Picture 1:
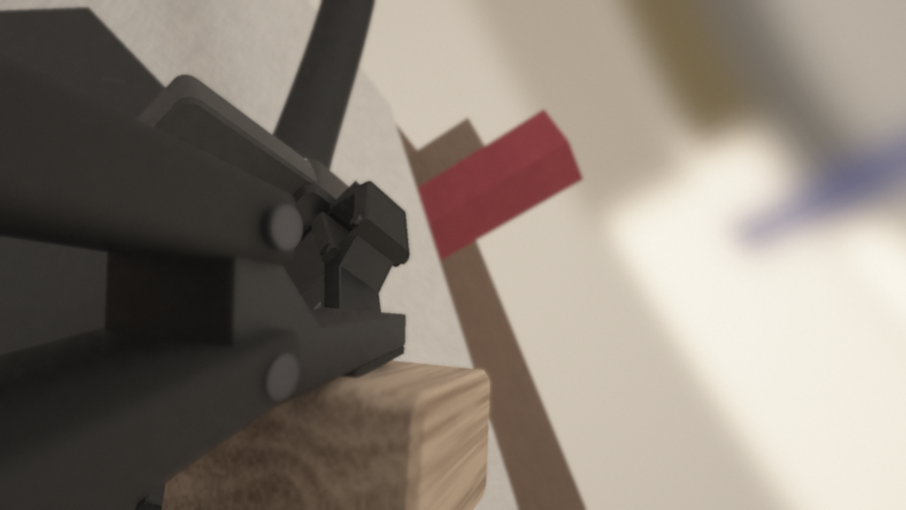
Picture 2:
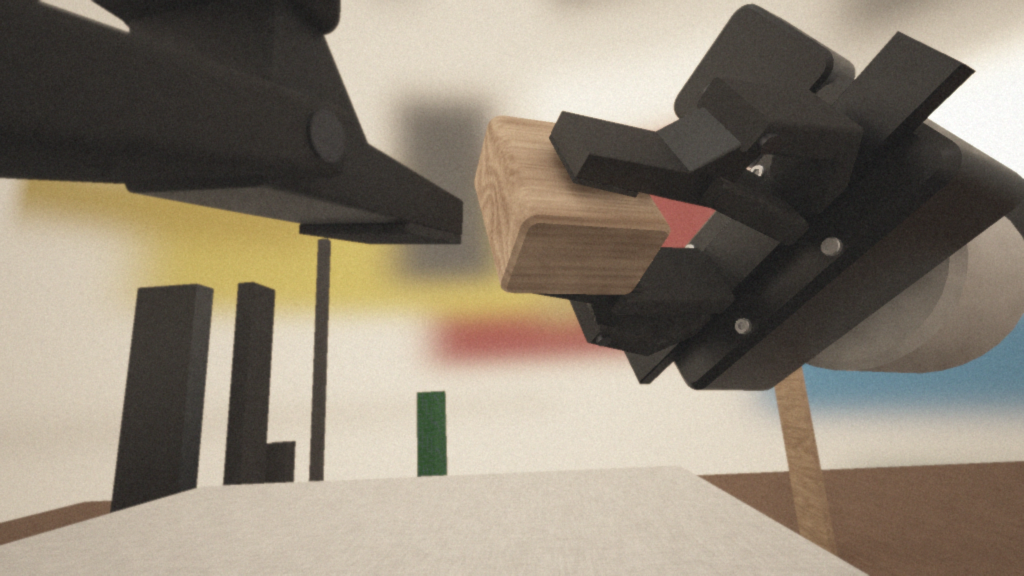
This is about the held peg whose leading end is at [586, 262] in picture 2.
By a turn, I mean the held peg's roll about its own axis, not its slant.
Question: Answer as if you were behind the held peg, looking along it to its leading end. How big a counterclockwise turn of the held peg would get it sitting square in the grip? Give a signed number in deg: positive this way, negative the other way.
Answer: +9
